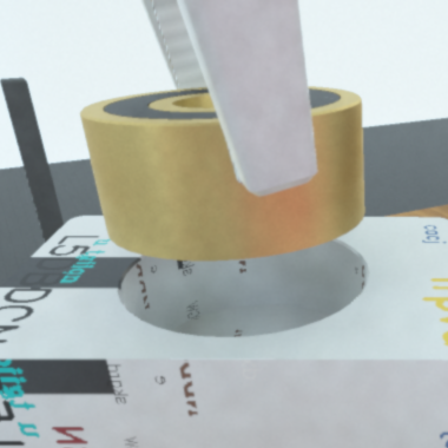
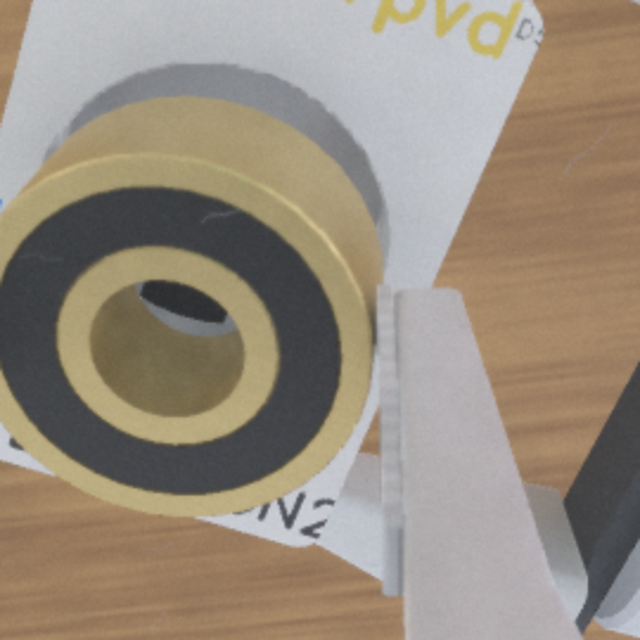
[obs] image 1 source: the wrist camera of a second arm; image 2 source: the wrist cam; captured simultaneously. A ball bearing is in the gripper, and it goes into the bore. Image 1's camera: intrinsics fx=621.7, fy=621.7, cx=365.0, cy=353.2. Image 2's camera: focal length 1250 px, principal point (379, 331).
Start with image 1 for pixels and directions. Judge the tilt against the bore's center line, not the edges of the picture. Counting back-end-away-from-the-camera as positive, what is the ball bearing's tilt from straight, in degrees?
4 degrees
